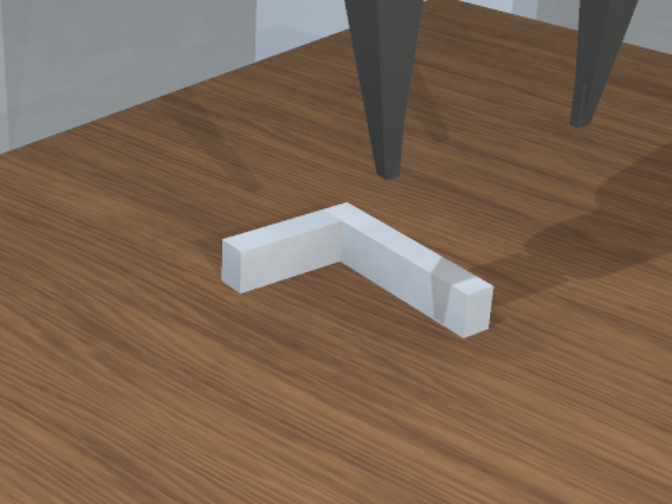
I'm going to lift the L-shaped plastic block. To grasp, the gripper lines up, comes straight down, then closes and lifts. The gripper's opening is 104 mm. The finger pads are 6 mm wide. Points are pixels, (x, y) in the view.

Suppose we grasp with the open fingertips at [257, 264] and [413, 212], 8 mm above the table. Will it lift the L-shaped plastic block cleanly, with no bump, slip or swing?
No.
